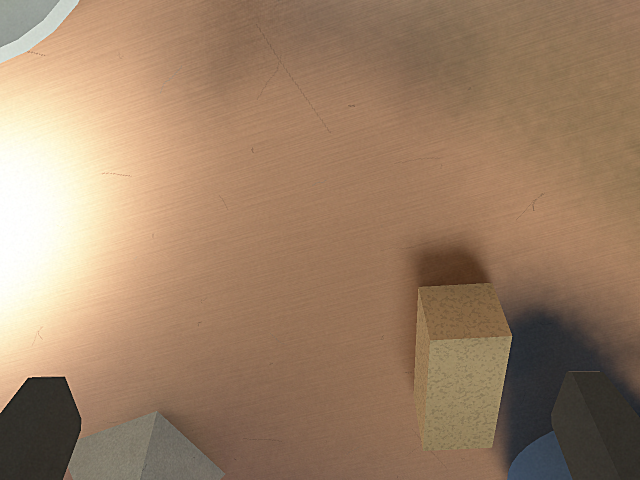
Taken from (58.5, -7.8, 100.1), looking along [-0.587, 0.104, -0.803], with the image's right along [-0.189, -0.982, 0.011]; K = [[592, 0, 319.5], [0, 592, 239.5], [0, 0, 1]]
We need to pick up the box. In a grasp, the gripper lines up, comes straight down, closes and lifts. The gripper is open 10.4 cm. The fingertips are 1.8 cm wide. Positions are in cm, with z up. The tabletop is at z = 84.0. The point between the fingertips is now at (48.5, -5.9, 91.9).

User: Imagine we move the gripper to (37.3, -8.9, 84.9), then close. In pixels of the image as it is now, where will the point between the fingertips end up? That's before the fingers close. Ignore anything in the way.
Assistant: (437, 420)

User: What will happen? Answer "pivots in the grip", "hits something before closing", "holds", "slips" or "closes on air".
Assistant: holds

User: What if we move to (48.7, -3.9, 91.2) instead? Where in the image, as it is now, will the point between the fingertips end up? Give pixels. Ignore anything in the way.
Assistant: (227, 378)

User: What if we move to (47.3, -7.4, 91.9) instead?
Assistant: (393, 418)

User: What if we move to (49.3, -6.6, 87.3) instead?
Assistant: (334, 235)

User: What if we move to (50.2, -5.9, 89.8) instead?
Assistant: (301, 273)

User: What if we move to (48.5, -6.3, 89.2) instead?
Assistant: (332, 307)
